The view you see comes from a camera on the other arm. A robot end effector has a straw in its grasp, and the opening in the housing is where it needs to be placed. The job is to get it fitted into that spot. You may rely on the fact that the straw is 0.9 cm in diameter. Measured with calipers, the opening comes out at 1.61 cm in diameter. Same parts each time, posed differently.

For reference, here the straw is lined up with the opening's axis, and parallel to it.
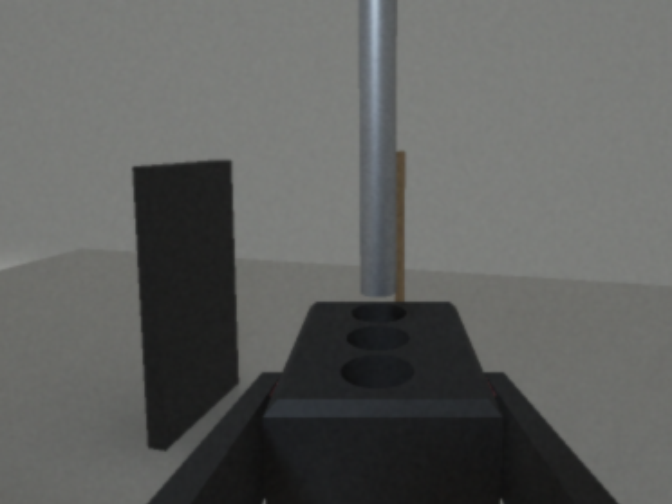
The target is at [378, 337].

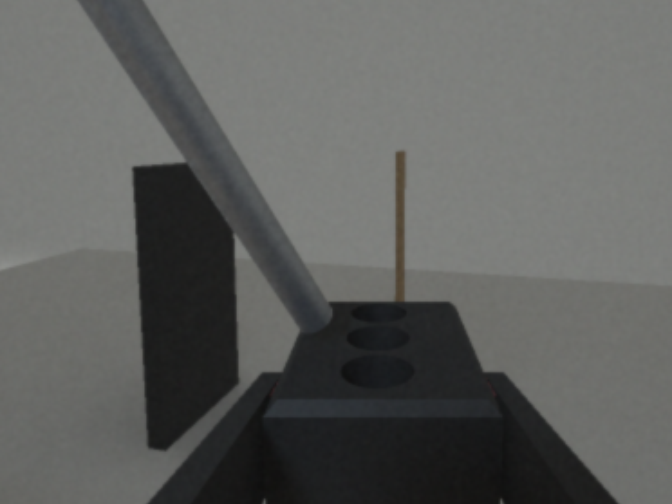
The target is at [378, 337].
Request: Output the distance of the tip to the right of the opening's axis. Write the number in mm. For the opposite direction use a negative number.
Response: -15.4

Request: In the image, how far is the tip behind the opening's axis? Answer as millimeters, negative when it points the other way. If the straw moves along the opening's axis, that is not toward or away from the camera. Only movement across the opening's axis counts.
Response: -3.1

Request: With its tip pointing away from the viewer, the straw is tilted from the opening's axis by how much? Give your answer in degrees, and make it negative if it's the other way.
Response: 24
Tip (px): [315, 318]

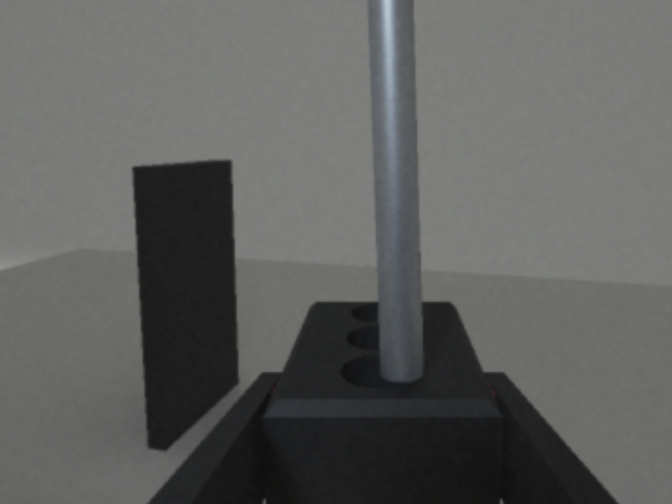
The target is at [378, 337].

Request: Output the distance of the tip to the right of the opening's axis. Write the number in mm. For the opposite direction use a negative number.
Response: 5.5

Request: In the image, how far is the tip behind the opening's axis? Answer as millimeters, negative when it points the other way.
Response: -22.3

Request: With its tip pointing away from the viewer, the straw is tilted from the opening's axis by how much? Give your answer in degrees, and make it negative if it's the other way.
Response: -2
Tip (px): [402, 372]

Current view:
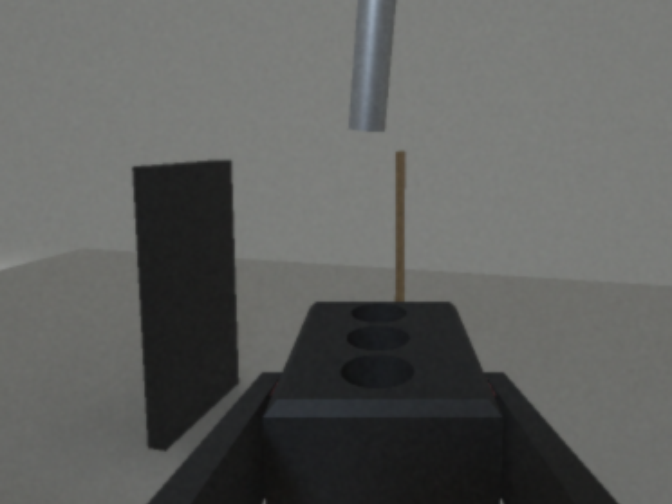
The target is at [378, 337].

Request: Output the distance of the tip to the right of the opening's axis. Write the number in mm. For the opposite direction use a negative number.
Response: -2.8

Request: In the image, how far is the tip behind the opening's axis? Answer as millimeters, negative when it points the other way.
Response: 1.8

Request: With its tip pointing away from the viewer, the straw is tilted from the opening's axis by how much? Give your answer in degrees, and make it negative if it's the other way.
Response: 4
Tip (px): [366, 130]

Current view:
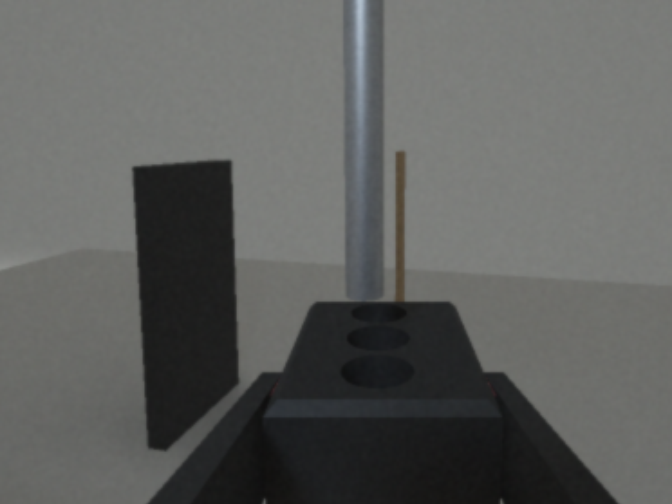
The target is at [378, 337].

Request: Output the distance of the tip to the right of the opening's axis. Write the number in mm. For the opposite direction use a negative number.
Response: -3.3

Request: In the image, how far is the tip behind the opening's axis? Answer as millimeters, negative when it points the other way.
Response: -7.3

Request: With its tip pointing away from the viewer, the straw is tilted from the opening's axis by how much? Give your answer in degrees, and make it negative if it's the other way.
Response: 0
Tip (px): [364, 295]

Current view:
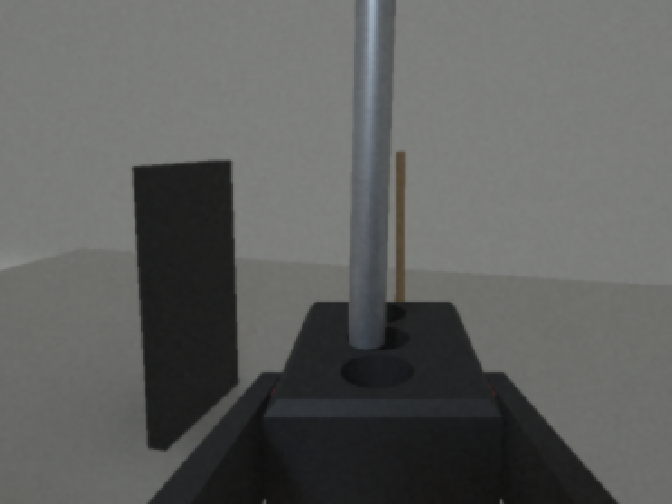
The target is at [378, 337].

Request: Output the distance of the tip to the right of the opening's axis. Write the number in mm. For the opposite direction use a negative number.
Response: -2.9

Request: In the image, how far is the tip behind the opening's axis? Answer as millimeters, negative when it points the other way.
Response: -3.1

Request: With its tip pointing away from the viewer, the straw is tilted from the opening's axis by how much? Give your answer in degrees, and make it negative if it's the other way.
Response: 2
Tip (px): [366, 341]

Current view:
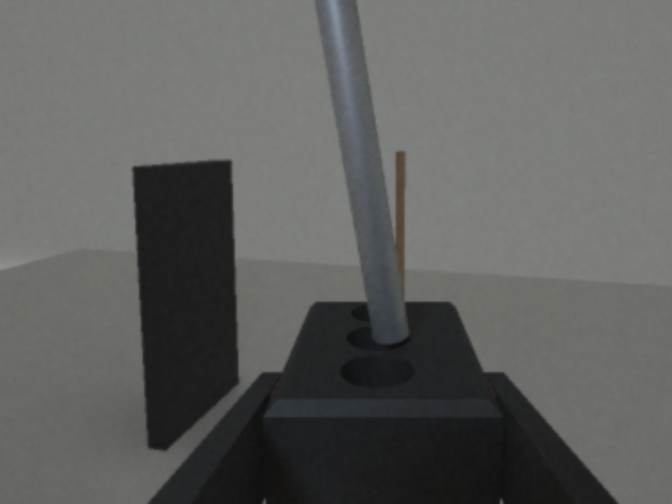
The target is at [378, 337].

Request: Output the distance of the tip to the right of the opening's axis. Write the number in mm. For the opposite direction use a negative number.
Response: 3.2

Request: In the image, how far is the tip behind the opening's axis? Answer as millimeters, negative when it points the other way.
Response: -3.2

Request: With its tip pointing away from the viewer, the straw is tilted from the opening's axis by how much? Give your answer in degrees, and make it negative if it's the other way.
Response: 4
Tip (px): [391, 335]

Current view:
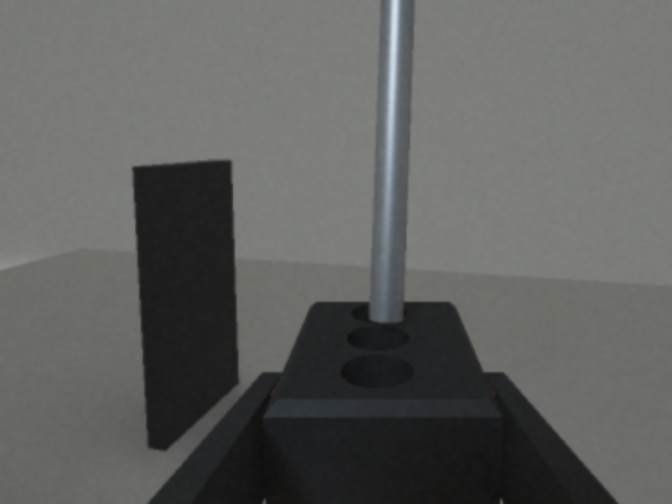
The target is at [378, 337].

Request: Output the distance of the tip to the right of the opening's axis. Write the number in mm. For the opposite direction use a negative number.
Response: 2.1

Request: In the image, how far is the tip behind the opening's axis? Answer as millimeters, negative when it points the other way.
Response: 4.9

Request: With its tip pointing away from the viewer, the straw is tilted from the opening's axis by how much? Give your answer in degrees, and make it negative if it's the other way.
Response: -7
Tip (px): [386, 318]
